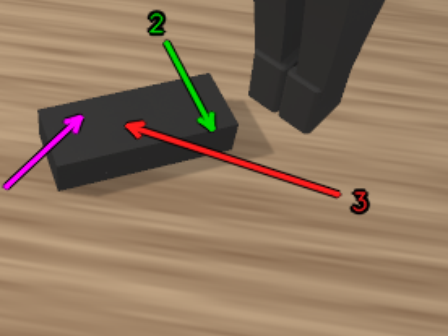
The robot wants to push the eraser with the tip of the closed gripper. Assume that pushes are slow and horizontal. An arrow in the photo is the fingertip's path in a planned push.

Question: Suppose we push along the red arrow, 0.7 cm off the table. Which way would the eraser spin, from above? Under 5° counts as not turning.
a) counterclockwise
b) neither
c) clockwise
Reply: a
